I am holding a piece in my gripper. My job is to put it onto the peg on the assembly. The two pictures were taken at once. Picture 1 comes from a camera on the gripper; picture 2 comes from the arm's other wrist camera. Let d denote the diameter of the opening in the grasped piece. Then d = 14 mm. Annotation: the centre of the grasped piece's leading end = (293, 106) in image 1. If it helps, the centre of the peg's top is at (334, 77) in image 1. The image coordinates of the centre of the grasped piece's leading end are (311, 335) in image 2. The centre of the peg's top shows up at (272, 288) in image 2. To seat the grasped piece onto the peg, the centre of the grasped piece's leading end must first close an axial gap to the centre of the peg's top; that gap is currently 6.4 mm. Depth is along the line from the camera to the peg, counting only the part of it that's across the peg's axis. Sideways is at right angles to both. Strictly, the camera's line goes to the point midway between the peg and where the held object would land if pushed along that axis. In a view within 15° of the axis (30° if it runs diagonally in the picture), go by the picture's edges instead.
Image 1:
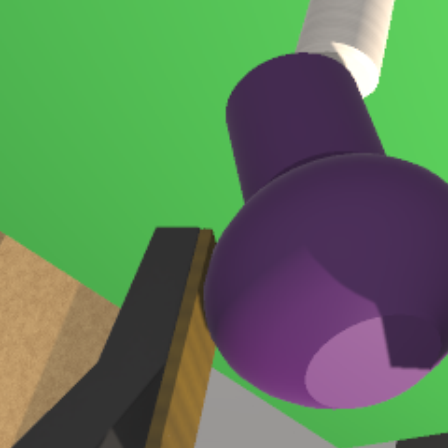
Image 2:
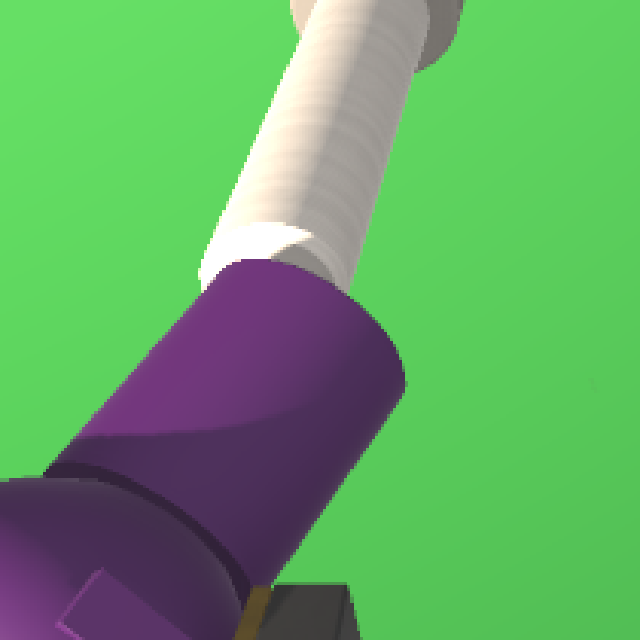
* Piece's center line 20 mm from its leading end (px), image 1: (323, 201)
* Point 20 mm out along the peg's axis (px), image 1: (307, 186)
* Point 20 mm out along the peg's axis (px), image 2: (211, 452)
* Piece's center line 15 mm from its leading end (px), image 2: (201, 475)
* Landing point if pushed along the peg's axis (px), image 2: (326, 288)
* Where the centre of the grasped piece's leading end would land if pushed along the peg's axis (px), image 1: (302, 73)

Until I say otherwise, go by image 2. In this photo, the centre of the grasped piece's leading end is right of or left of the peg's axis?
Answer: Right

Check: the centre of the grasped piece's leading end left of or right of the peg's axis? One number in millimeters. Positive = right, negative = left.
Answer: 4.6

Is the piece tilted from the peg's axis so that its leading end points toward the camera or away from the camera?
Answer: Toward

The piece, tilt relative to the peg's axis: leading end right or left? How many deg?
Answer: 19° right

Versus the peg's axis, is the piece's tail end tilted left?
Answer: Yes
